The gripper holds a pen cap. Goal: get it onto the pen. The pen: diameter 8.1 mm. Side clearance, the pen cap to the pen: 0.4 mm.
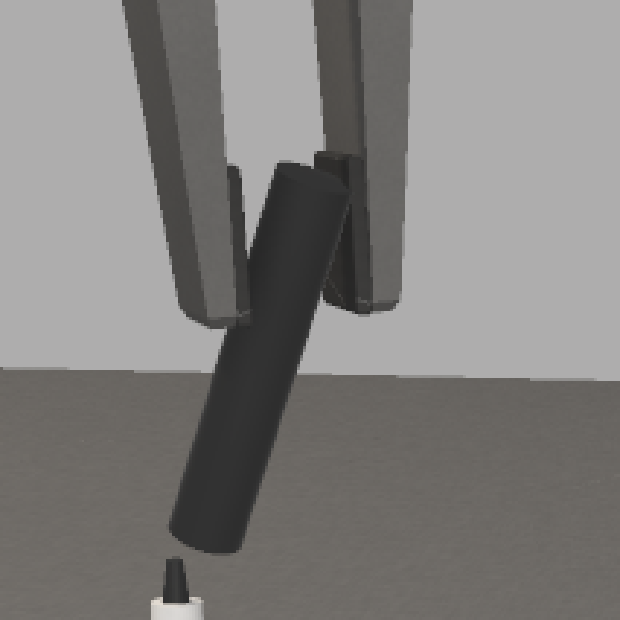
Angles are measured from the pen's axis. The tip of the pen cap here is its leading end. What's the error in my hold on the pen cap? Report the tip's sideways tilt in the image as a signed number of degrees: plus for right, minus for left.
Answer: -17.2°
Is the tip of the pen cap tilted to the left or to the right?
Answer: The tip is tilted to the left.
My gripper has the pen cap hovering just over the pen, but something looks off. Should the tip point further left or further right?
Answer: Further right.
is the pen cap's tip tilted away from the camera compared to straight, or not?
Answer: yes
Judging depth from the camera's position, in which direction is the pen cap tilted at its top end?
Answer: Toward the camera's position
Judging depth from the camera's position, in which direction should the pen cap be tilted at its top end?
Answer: Away from the camera's position
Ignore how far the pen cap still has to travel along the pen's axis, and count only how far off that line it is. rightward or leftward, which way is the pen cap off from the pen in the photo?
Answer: rightward
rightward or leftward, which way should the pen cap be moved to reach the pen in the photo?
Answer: leftward
